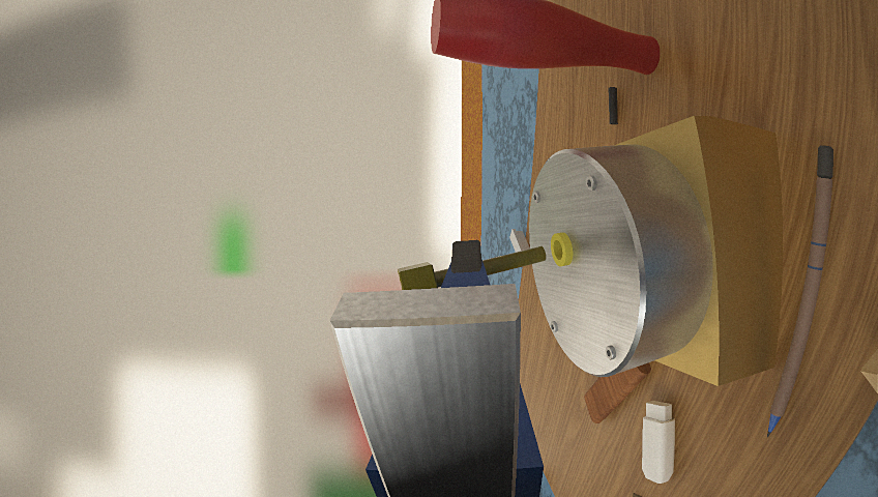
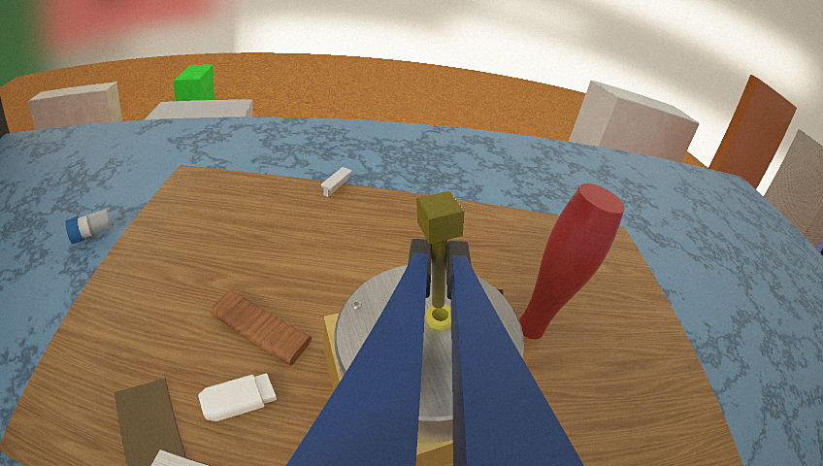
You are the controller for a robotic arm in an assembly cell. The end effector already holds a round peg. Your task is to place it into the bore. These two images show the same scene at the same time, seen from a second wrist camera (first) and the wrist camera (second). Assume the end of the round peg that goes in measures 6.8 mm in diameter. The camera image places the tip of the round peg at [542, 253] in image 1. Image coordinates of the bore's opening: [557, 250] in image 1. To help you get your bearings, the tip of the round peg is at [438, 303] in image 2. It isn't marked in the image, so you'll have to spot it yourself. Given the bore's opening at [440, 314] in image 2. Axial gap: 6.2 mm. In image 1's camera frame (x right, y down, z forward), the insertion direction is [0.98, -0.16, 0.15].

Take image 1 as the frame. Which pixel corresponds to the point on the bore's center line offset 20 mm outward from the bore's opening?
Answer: [516, 257]

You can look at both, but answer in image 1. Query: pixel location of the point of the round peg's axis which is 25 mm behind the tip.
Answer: [489, 266]

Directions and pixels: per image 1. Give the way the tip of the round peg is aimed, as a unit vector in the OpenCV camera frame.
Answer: [0.97, -0.22, 0.13]

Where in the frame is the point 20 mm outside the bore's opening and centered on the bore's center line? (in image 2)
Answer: [443, 289]

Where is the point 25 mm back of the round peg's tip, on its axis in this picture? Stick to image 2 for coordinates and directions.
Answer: [438, 269]

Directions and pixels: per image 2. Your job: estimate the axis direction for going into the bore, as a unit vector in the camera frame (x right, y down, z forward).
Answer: [-0.03, 0.76, 0.65]

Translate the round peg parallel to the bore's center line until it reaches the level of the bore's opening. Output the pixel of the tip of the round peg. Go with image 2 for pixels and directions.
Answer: [437, 310]

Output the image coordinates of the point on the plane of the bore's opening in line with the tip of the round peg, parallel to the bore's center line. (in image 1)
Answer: [555, 251]

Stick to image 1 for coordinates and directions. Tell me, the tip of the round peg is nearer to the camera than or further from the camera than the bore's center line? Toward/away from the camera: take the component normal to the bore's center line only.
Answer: Further

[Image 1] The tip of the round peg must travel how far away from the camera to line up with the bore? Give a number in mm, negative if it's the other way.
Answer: -2.9

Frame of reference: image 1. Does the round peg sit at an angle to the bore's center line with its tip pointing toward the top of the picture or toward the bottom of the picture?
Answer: Up

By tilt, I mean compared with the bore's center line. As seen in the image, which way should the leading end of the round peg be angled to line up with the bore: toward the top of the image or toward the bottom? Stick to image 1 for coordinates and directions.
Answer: bottom

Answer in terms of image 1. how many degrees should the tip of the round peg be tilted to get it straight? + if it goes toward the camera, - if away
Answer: -1.9°

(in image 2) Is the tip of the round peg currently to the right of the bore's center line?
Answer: No

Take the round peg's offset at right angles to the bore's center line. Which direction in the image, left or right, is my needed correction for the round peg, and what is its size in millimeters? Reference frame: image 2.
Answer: Right, 1.8 mm
